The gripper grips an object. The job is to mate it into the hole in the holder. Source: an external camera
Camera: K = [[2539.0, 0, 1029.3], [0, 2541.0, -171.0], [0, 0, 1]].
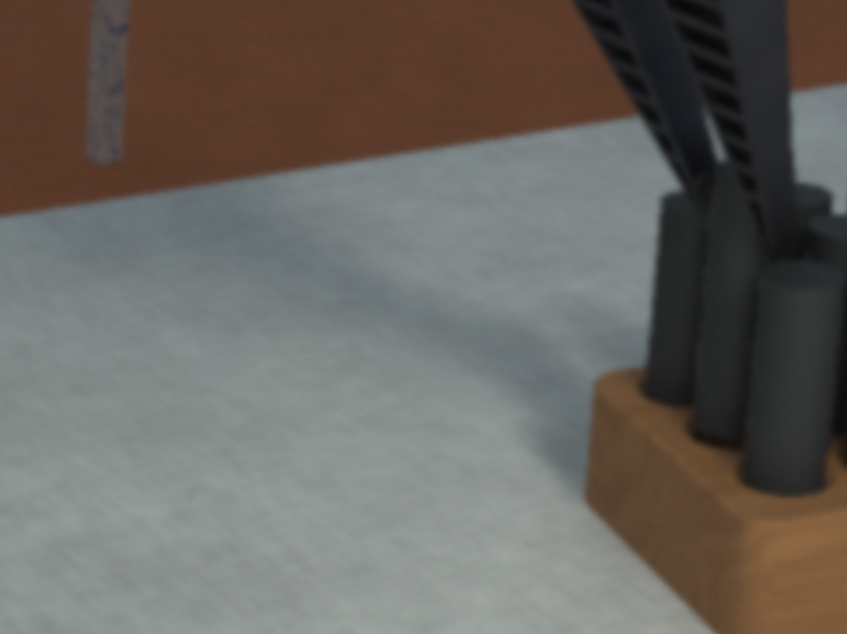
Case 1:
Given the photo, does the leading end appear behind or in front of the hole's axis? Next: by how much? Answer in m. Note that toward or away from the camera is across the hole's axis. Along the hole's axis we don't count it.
Hard to tell from this view: somewhere between 0.009 m in front and 0.001 m behind. A closer look or another angle would help.
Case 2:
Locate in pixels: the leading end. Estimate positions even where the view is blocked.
(732, 422)
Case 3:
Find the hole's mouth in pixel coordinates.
(731, 431)
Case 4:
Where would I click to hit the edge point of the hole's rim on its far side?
(733, 415)
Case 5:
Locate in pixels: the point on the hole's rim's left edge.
(691, 428)
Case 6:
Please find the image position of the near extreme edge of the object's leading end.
(731, 438)
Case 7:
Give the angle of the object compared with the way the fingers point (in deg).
26°
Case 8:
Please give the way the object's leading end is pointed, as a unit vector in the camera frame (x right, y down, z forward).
[-0.11, 0.98, 0.16]
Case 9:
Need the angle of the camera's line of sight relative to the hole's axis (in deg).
67°
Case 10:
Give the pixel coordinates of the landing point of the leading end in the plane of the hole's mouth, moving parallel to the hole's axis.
(731, 431)
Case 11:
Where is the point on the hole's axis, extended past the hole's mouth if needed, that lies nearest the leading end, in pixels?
(732, 422)
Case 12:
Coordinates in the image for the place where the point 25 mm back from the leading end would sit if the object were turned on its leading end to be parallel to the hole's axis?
(740, 330)
